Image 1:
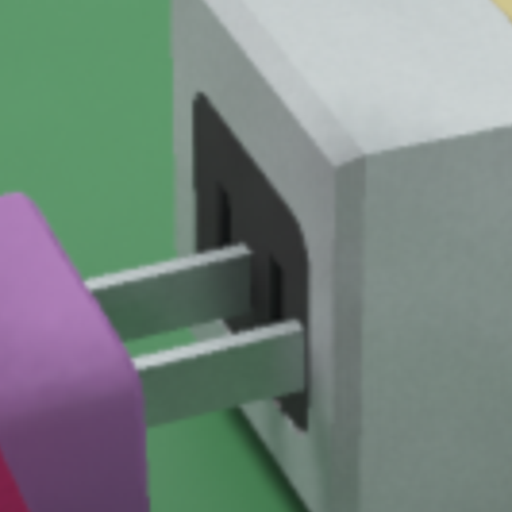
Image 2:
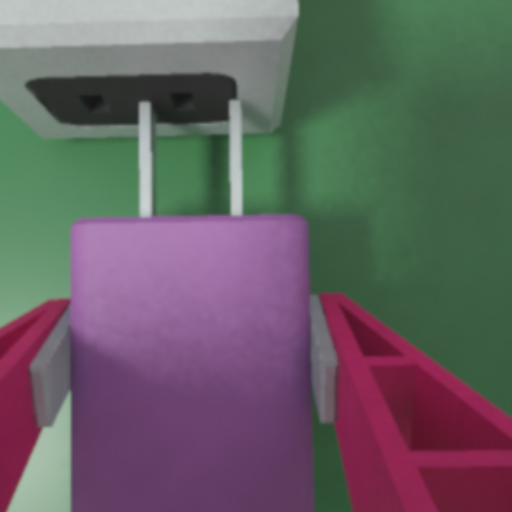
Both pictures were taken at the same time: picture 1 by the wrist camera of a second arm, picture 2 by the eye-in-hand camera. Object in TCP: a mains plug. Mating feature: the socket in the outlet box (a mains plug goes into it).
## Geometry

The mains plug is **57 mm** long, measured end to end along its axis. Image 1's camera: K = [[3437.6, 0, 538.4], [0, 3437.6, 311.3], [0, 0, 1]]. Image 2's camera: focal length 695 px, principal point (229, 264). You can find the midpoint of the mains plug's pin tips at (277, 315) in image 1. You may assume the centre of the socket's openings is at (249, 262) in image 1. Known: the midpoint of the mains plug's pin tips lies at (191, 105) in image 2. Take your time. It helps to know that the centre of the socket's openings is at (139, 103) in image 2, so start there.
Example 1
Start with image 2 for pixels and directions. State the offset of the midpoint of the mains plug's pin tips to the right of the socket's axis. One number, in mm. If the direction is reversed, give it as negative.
7

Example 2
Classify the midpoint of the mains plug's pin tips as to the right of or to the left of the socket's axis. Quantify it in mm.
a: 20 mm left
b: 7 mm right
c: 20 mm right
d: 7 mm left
b

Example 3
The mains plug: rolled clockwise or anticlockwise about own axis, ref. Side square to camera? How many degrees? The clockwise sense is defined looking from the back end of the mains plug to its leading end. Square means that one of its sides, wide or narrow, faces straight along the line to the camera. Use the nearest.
anticlockwise, 4.4°

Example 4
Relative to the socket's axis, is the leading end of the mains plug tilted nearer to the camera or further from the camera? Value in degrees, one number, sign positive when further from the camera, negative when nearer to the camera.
-1.3

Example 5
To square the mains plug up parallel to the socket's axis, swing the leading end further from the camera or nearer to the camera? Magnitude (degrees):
further, 1.3°

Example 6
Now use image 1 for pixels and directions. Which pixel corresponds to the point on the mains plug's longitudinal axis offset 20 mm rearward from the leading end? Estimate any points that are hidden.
(57, 367)

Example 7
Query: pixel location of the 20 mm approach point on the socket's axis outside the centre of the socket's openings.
(32, 308)

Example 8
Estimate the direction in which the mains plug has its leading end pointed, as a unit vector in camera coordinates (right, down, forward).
[0.91, -0.22, 0.36]

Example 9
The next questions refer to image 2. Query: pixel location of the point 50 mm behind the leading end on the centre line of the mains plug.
(195, 455)

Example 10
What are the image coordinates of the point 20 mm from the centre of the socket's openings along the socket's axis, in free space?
(140, 241)

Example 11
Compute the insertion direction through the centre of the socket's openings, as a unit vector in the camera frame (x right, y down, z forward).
[-0.02, -1.00, 0.09]

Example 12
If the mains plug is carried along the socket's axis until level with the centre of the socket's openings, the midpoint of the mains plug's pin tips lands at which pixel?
(191, 104)

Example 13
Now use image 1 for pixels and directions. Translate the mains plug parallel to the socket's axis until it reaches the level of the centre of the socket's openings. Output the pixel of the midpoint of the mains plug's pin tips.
(280, 314)

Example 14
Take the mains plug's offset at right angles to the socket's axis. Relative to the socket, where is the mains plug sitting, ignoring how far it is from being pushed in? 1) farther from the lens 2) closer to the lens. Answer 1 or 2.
2

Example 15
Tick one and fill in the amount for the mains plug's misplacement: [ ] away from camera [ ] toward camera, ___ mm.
Toward camera, 5 mm
